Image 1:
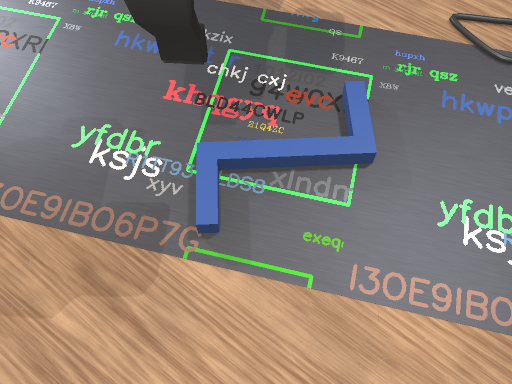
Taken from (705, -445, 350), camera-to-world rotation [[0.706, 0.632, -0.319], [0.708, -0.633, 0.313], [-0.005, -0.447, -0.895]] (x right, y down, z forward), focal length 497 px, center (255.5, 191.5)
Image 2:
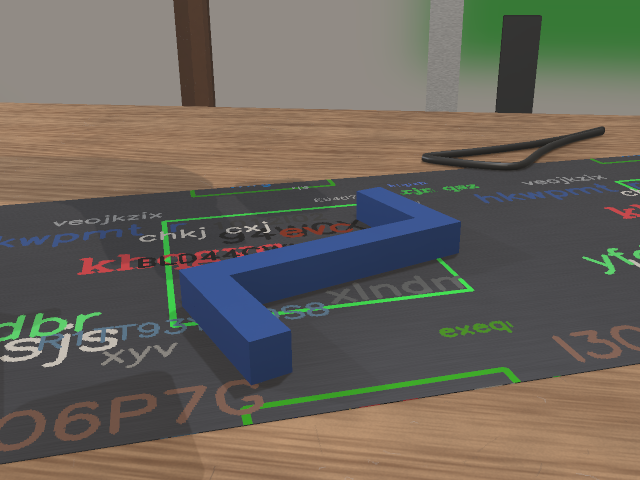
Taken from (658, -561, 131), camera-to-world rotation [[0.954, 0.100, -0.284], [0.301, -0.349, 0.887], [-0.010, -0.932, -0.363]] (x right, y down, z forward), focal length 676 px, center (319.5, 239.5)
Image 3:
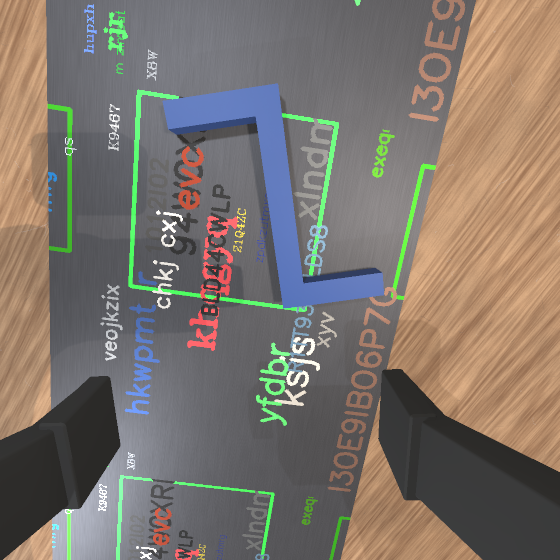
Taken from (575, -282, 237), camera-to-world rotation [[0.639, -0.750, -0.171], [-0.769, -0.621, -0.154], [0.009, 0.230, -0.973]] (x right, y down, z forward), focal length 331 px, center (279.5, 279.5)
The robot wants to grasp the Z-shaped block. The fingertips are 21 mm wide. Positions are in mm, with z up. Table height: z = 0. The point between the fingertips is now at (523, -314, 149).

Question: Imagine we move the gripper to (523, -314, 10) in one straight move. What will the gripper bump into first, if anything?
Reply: The Z-shaped block

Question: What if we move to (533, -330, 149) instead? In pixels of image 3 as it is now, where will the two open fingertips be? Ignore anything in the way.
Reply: (178, 422) and (441, 416)

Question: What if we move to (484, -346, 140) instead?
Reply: (141, 521) and (361, 515)
